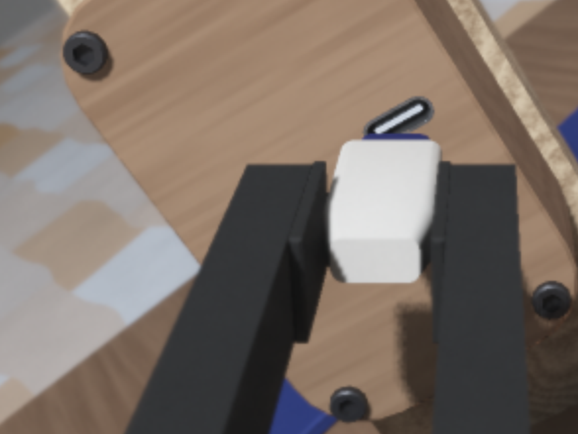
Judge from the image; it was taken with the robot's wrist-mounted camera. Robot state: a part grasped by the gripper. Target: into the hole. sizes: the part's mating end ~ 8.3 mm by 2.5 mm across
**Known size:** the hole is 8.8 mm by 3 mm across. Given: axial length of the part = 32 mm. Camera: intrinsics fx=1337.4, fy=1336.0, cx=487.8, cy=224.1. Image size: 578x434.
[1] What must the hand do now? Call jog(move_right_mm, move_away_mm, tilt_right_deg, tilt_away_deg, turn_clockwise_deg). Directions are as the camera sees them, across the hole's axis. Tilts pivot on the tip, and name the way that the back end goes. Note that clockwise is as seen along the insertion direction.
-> jog(-0.1, 0.9, 1, 1, -30)
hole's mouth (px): [398, 121]
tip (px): [396, 143]
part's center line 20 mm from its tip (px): [384, 209]
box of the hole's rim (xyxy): [367, 99, 429, 144]
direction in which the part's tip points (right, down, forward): [0.00, -0.40, 0.92]
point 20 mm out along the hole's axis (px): [389, 186]
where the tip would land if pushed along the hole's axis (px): [400, 115]
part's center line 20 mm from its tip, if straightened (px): [386, 214]
